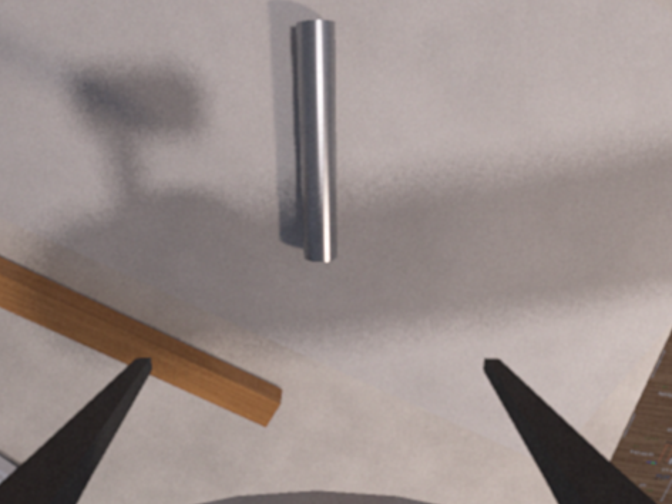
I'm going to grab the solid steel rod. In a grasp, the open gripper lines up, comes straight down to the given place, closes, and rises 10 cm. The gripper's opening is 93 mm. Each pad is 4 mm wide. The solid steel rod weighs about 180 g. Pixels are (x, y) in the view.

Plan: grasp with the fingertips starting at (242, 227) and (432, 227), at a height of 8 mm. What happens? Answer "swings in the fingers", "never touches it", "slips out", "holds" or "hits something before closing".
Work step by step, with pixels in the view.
Way in: clear.
The fingers overlap it by 9 mm from their tips.
Width at the pads: 16 mm
Once gripped, the pads press on it about 5° from head-on.
Weight: about 180 g
Center of mass: (318, 148), 38 mm horizontally from the middle of where it's gripped
The pads can hold that.
Answer: holds
